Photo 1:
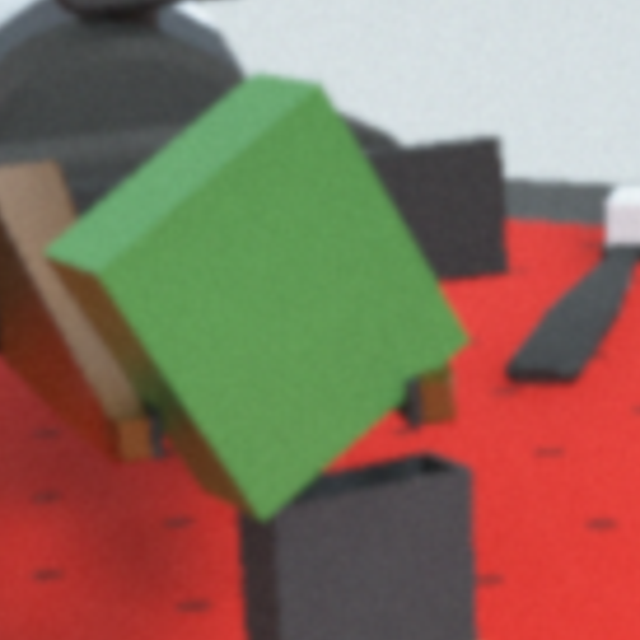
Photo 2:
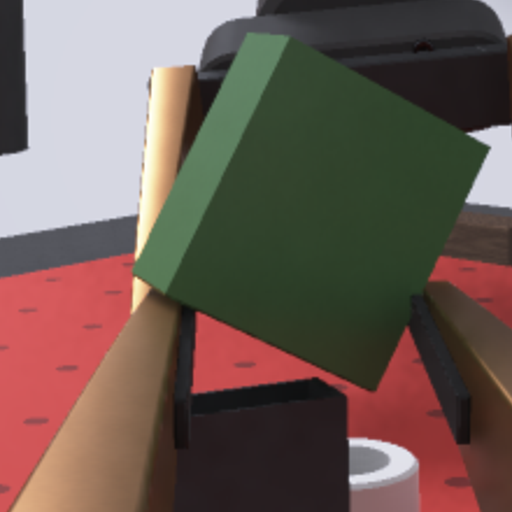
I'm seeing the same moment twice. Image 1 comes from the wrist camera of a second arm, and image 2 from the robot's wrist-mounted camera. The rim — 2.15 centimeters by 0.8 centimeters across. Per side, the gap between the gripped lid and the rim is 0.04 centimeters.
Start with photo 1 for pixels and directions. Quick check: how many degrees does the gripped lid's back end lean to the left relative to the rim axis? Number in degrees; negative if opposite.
26

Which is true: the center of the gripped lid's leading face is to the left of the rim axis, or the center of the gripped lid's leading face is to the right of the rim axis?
left

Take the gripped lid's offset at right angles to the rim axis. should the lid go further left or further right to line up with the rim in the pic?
further right

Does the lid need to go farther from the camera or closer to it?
Farther from the camera, by 2.1 mm.

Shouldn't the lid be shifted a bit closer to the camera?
No

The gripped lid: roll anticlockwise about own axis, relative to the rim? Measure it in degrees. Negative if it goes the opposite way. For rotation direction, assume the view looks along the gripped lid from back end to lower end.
0

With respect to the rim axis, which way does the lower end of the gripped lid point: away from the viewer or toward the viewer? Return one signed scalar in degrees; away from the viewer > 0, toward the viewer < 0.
15

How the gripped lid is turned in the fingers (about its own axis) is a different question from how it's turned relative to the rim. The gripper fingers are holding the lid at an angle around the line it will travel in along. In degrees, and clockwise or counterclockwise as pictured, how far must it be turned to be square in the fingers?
22 degrees, clockwise
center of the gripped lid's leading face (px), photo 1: x=336, y=419
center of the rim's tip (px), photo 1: x=353, y=478
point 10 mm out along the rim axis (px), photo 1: x=348, y=375
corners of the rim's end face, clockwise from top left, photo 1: x=234, y=490, x=429, y=449, x=472, y=466, x=273, y=509
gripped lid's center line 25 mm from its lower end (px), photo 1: x=200, y=203
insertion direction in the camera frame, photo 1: [0.08, 0.91, 0.40]
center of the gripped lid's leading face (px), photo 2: x=251, y=333
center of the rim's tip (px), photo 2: x=237, y=398
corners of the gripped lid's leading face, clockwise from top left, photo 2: x=129, y=273, x=327, y=366, x=374, y=394, x=164, y=296
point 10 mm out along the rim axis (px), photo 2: x=233, y=304
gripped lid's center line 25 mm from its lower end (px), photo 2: x=353, y=120
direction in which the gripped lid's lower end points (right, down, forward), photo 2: [-0.44, 0.90, -0.08]
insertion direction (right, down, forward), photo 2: [0.03, 0.99, 0.10]
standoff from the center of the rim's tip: 6.4 mm
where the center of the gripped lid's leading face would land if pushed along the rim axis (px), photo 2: x=253, y=393
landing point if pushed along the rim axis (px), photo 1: x=339, y=486

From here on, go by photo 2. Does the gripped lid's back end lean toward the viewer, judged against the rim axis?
no

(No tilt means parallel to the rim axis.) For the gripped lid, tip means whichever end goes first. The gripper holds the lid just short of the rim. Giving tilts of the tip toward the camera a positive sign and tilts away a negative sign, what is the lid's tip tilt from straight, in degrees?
+11°
